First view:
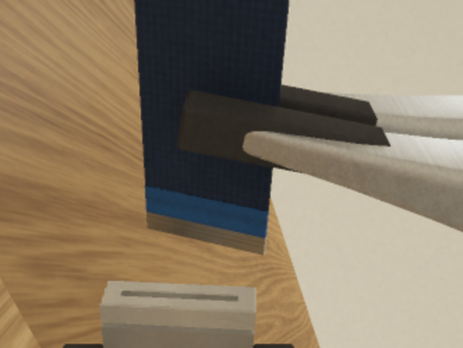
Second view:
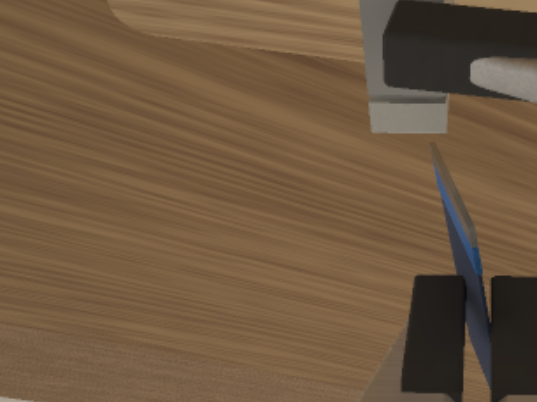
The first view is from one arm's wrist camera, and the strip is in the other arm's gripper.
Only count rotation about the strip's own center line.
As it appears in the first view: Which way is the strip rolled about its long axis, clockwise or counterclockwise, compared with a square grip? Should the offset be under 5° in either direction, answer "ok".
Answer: Clockwise
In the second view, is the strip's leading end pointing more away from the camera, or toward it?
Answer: Toward
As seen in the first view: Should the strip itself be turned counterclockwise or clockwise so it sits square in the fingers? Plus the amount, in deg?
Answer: Counterclockwise, 17°
